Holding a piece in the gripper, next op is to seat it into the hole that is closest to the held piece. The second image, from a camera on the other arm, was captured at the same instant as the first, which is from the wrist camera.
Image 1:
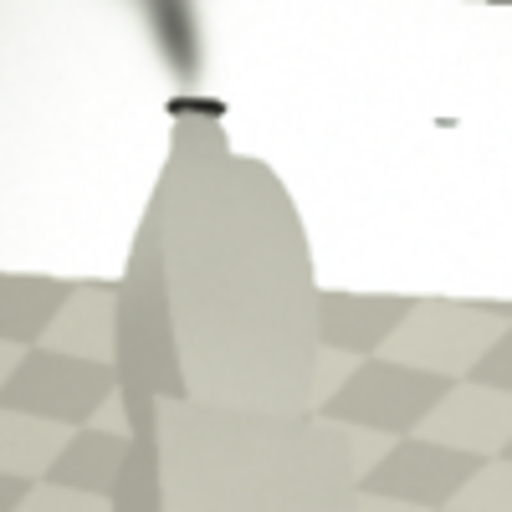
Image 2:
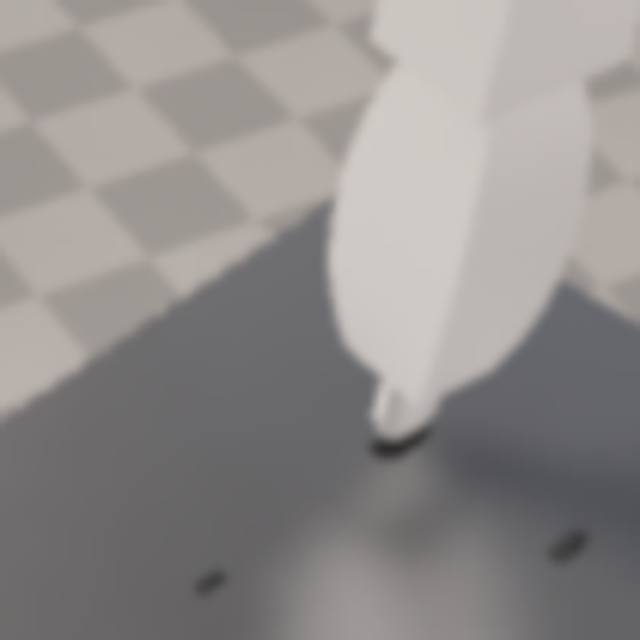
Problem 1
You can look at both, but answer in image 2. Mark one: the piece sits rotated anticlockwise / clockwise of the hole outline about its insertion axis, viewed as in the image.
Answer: clockwise
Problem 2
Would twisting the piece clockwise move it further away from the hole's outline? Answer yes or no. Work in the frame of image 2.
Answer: Yes
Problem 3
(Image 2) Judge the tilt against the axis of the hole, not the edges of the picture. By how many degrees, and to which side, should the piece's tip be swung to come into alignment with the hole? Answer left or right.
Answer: 6 degrees, right
